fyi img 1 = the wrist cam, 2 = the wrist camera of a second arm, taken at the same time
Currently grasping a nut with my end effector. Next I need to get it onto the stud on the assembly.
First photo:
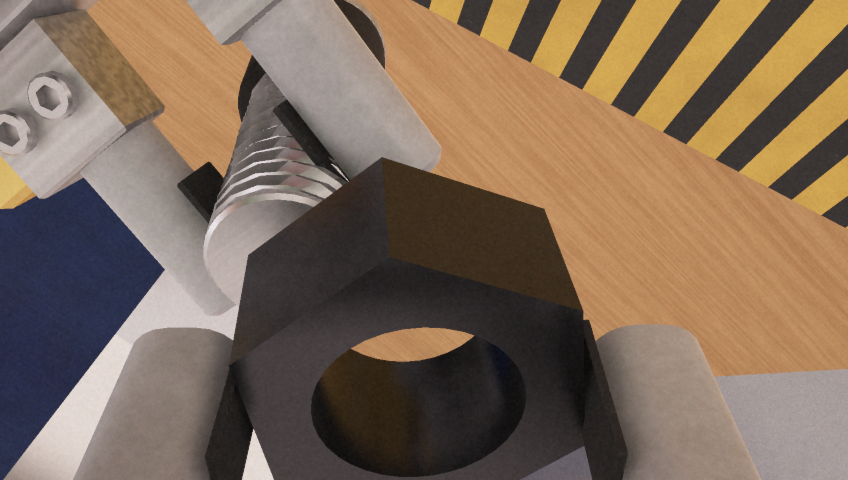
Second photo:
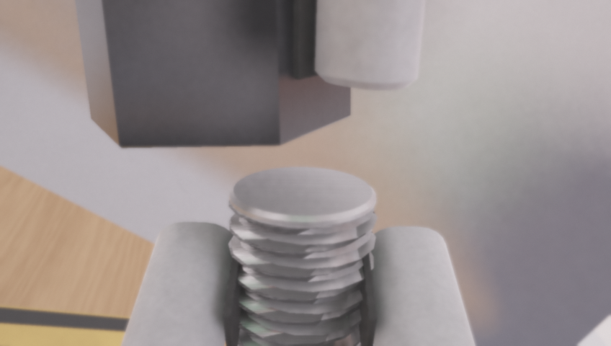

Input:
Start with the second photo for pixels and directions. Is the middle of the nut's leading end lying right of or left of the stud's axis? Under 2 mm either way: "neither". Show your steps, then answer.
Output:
Leading end at x=220, y=119, stud at x=302, y=188
Gap along the axis ≈ 6.9 mm
Pushed straight on, it lands at x=222, y=165
Its miss has a component of 80.6 px left
Scale that way ≈ 7.24 px/mm
Offset = 80.6 / 7.24 = 11.1 mm
Final answer: Left

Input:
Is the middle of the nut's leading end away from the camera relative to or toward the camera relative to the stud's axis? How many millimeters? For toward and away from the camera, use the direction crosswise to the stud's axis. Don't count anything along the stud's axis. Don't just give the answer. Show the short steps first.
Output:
The second photo: leading end at x=220, y=119, stud at x=302, y=188
The first photo: leading end at x=408, y=295, stud at x=283, y=262
Let g be the gap along the axis, d the offset away from the second photo's camera, and s the offset to the right in the second photo
s ≈ -11.1 mm
In the second photo it looks 9.6 mm out along the axis: 0.94 g + 0.35 d + 0.03 s = 9.6
In the first photo it looks 14.5 mm across the axis (right is positive): 0.83 d - 0.55 s = 14.5
Solving: g = 6.8 mm, d = 10.1 mm
Final answer: Away, 10.1 mm

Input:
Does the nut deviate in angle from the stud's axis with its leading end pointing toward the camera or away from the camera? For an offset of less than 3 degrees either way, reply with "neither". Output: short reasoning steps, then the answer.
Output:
If it were straight, the nut would be seen about 77° from end-on
It's seen about 78° from end-on
Its back end leans 78 - 77 = 1° away from the camera, so its leading end points toward the camera
Final answer: neither

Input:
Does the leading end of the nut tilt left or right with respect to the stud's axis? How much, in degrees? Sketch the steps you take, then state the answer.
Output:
Leading end at x=220, y=119
10 mm back along its center line: x=216, y=47
If it were straight, that would be at x=218, y=47
The difference has a component of 2.6 px left
At about 7.39 px/mm, that's 2.6 / 7.39 = 0.4 mm
Its back end leans asin(0.4 / 10) = 2° that way, so its leading end points right
Final answer: Right, 2 degrees

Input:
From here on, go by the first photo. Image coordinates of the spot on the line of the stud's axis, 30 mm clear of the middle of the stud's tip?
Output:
x=245, y=466

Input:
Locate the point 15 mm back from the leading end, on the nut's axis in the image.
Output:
x=417, y=393

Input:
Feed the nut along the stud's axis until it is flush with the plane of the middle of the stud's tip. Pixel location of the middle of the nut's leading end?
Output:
x=406, y=259
